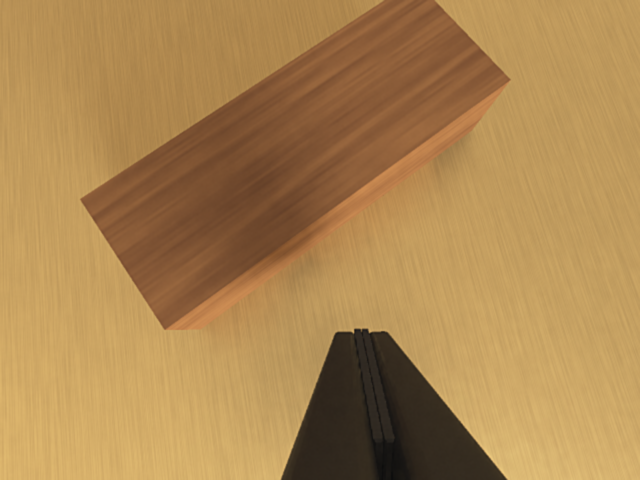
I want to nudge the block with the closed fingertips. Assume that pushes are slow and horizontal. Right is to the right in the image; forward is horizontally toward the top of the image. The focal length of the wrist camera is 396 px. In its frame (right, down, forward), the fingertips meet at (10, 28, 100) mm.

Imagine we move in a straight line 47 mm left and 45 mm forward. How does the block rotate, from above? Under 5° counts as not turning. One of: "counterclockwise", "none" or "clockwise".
clockwise

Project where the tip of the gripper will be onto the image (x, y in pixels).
(188, 183)

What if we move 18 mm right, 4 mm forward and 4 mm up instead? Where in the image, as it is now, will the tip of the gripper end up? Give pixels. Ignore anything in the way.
(433, 336)

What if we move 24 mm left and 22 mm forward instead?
(269, 265)
